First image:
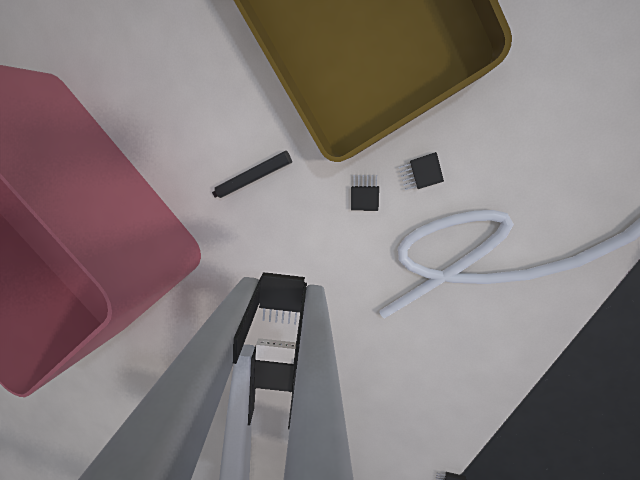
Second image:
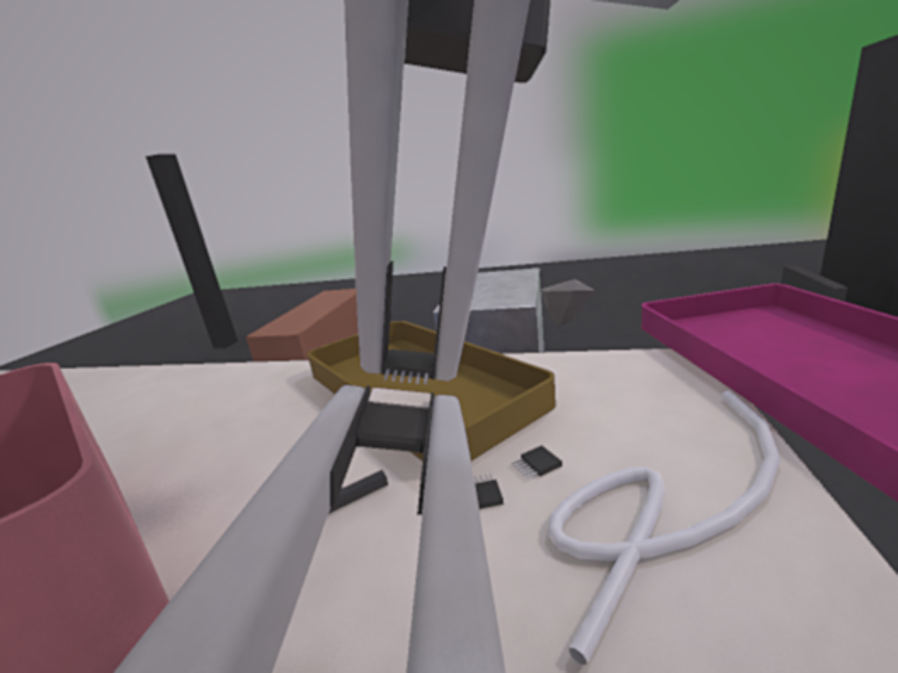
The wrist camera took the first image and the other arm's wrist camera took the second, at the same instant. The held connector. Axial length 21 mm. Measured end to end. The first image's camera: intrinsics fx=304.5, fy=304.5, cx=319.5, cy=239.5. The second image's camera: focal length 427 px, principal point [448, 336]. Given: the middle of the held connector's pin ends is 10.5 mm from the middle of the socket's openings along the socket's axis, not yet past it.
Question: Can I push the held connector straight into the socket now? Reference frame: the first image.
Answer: Yes. It's lined up and straight, so slide it straight in.
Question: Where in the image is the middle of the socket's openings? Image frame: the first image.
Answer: [277, 343]
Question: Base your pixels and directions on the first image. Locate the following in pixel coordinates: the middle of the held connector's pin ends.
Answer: [279, 322]
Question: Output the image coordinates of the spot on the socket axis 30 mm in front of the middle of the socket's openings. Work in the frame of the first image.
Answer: [283, 279]
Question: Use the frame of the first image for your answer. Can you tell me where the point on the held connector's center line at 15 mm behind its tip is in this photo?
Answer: [282, 289]
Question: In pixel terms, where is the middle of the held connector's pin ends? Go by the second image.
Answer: [405, 381]
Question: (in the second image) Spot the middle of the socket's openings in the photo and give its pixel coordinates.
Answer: [401, 397]
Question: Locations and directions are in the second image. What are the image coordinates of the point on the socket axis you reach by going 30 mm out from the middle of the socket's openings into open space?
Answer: [411, 356]
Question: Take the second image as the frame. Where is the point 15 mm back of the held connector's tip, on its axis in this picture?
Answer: [410, 361]
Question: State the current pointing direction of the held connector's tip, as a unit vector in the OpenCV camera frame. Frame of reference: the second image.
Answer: [-0.02, 0.35, -0.94]
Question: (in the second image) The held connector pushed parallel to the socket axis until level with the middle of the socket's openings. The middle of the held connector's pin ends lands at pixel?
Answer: [401, 397]
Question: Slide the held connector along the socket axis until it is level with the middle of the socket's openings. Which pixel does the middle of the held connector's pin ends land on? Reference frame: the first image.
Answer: [277, 343]
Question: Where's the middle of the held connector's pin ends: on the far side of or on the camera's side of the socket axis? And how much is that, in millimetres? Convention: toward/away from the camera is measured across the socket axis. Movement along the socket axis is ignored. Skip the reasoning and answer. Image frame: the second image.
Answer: 0.0 mm
